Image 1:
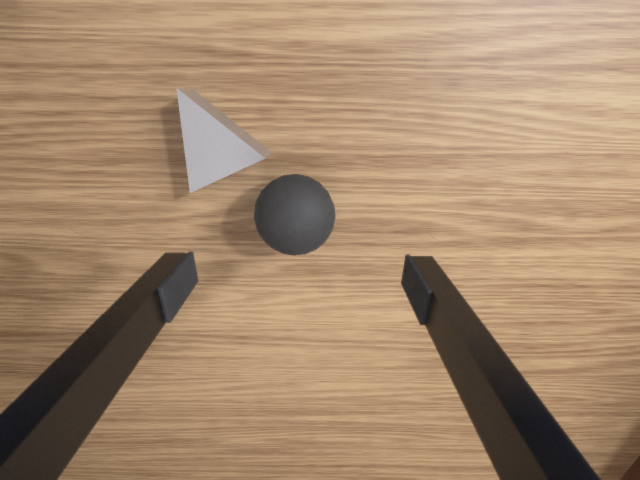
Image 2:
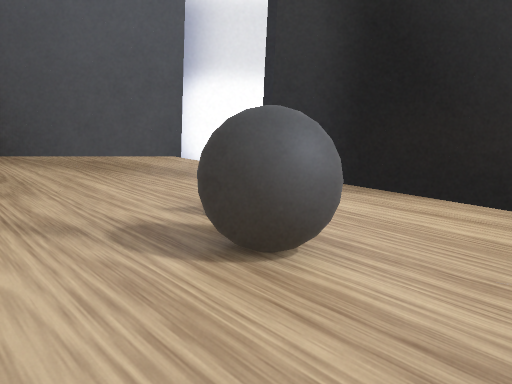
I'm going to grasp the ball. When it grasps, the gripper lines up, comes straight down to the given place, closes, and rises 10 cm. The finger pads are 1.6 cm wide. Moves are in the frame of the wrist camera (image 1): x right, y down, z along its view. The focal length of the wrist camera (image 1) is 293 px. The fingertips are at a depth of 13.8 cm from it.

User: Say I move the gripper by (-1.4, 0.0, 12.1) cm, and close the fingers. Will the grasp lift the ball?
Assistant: No.

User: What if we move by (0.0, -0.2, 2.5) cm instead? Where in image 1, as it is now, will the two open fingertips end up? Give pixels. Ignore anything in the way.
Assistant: (215, 258) and (390, 260)

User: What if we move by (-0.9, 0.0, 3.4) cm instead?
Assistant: (206, 261) and (371, 263)

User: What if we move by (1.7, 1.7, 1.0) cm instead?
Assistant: (237, 297) and (429, 300)

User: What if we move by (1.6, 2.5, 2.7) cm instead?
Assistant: (244, 306) and (417, 308)
